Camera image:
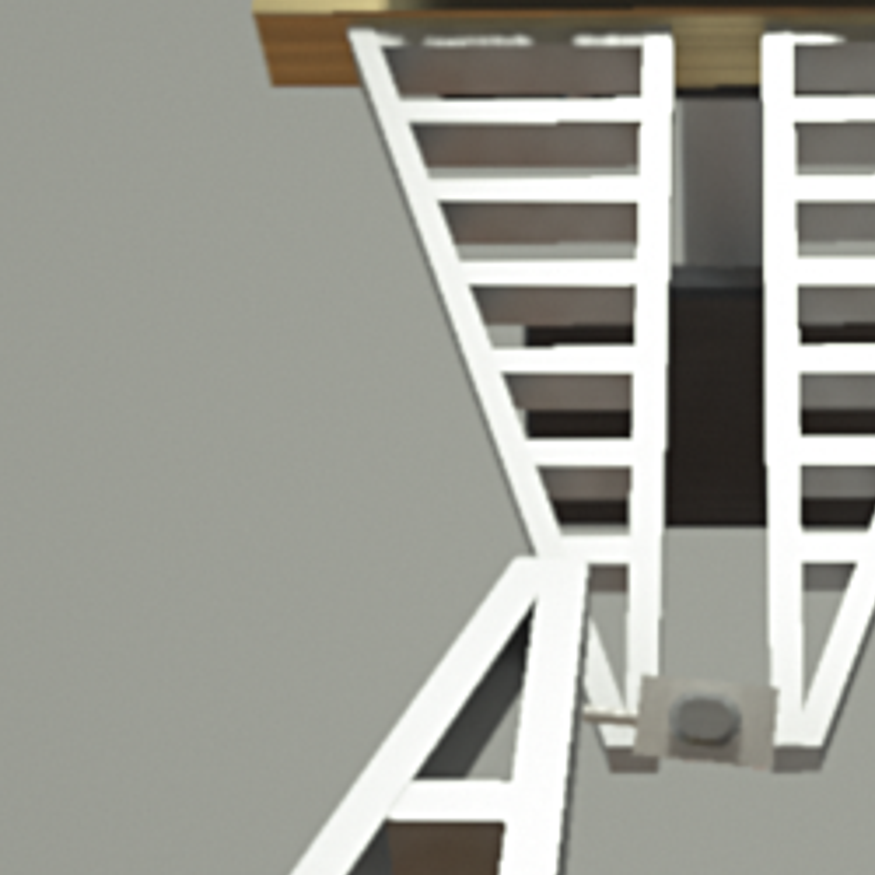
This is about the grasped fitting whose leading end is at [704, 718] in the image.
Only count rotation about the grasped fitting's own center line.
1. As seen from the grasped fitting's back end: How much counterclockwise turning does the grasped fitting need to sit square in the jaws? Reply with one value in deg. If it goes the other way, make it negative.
-6
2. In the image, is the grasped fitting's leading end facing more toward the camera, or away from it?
toward
